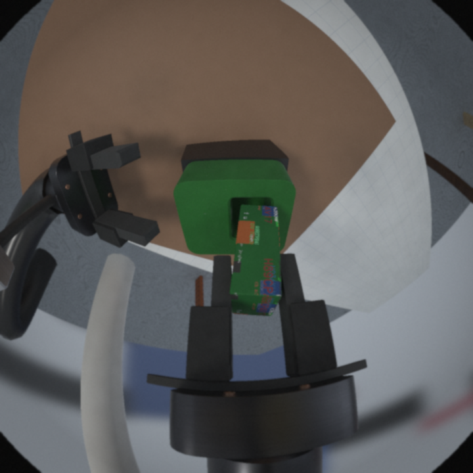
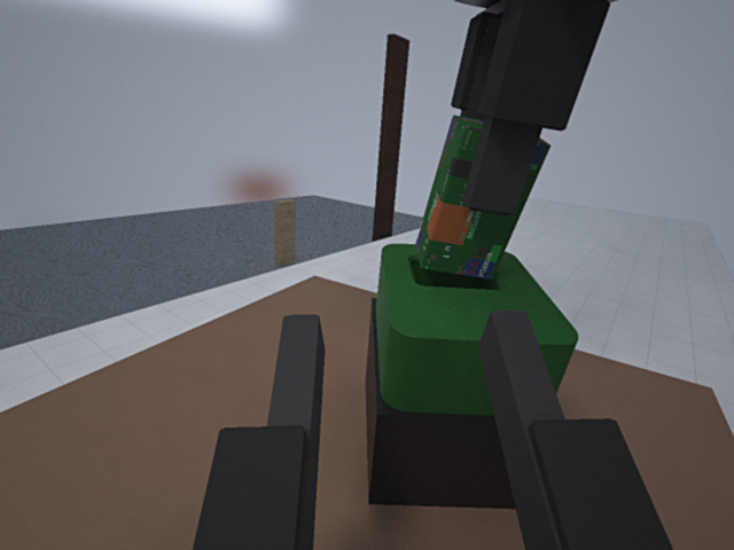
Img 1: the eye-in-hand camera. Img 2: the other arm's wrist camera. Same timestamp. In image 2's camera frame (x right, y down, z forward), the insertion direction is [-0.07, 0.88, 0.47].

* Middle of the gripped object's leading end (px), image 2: (452, 260)
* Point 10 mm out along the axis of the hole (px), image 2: (457, 255)
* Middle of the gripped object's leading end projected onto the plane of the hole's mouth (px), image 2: (451, 266)
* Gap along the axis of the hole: 0.4 cm
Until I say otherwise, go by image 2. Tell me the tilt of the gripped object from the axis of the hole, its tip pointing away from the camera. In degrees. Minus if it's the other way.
4
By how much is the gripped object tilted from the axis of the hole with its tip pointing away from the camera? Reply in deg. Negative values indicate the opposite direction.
4
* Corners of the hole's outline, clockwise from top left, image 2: (410, 256), (485, 260), (503, 288), (417, 283)
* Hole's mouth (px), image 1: (250, 220)
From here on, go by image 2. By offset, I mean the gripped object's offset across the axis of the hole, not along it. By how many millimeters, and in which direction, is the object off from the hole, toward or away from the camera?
6 mm away from the camera
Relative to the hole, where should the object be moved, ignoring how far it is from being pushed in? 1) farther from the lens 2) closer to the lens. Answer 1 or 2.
2
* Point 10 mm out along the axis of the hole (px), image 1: (250, 228)
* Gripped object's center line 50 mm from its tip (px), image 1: (255, 274)
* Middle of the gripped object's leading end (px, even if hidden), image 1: (257, 223)
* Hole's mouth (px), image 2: (454, 271)
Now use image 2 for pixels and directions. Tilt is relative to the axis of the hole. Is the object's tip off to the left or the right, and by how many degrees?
The left, 8°
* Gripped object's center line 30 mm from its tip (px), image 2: (469, 213)
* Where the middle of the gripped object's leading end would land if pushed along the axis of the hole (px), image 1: (257, 220)
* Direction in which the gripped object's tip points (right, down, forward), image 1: [0.10, -0.77, 0.63]
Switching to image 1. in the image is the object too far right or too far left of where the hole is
too far right
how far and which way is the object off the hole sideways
6 mm right
